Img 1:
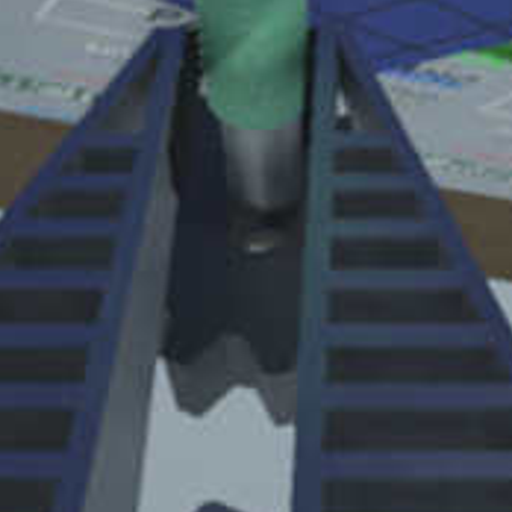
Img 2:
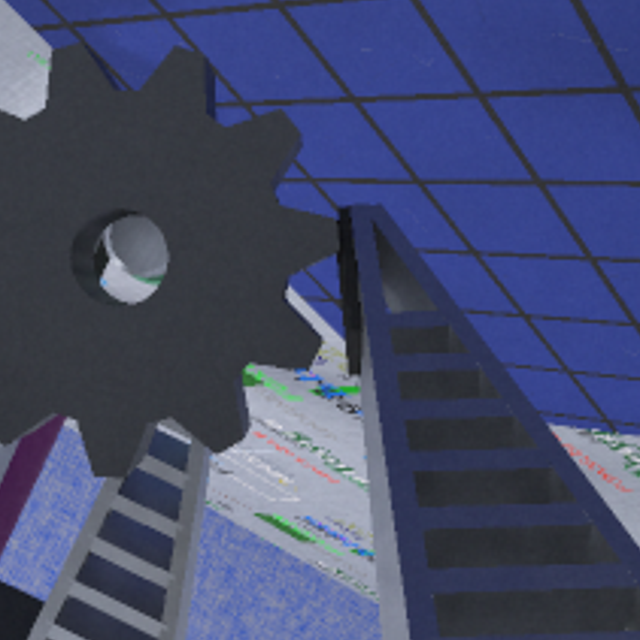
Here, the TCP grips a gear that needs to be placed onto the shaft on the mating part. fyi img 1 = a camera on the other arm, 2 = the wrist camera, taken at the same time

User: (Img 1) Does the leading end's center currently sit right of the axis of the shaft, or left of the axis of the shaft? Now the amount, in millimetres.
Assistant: Left, 1.3 mm
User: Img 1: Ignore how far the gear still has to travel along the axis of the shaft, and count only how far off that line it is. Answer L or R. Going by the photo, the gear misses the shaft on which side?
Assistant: L
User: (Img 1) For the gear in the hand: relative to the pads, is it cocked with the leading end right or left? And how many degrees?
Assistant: Left, 3°
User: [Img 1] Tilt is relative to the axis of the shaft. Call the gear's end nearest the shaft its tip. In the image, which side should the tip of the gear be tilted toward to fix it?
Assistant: Right
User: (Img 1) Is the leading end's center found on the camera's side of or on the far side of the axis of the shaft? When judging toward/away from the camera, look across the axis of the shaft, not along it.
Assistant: Camera's side
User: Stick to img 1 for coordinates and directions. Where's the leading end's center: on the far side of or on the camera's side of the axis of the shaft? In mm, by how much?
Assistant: Camera's side, 2.9 mm
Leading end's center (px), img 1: x=260, y=216
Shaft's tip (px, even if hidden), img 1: x=265, y=186
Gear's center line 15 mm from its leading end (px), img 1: x=268, y=269
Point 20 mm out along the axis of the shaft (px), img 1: x=271, y=258
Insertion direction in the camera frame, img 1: [0.01, -0.67, -0.75]
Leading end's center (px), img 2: x=137, y=259
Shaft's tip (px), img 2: x=144, y=236
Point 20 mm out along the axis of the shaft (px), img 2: x=126, y=234
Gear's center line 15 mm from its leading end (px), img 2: x=120, y=257
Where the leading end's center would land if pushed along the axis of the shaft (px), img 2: x=140, y=259
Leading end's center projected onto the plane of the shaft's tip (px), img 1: x=258, y=202
